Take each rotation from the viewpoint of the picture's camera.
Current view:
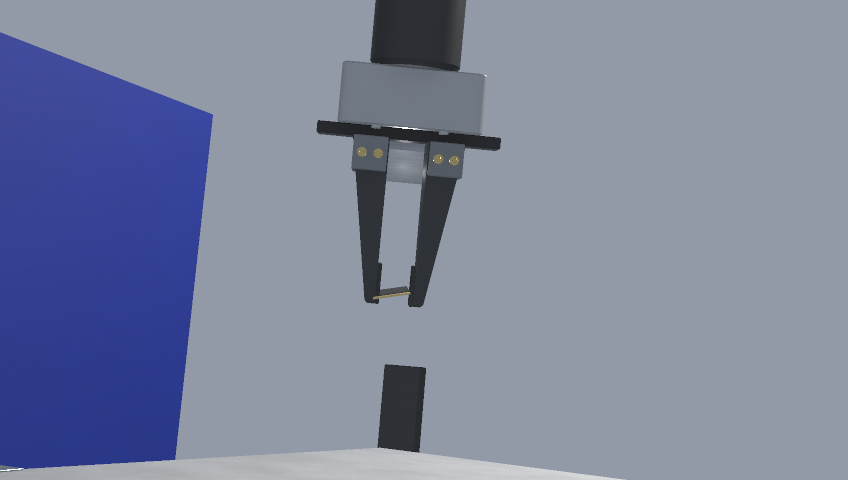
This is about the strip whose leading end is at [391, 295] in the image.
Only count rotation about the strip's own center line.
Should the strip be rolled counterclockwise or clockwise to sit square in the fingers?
clockwise
